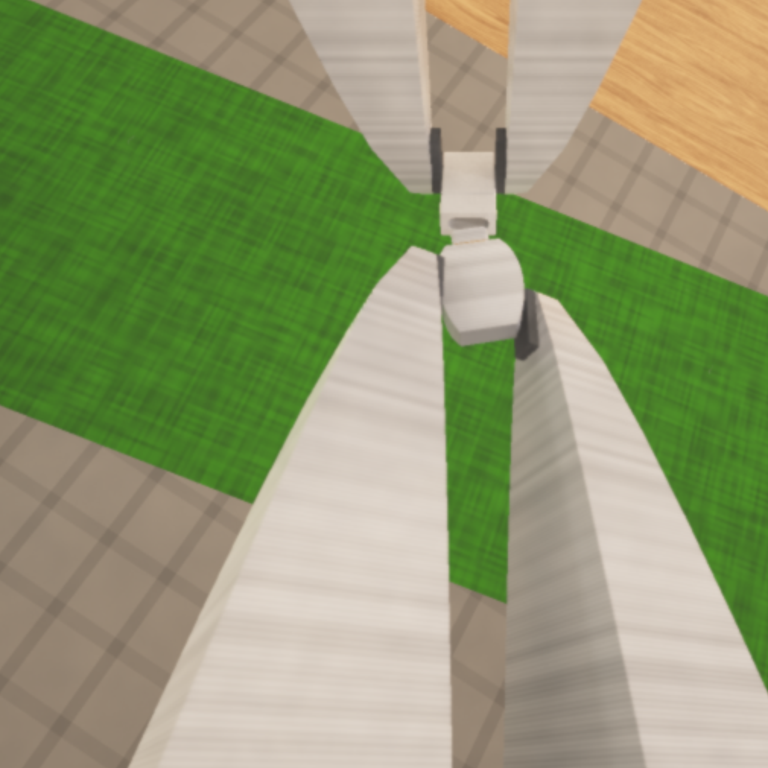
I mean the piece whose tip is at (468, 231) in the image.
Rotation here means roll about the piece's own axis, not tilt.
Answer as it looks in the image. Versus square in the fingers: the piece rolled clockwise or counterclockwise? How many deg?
29 degrees counterclockwise
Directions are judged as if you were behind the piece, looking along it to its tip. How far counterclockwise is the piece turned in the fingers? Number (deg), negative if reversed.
+29
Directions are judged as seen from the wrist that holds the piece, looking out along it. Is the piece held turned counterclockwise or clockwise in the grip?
counterclockwise
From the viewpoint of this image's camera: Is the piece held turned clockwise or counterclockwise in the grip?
counterclockwise
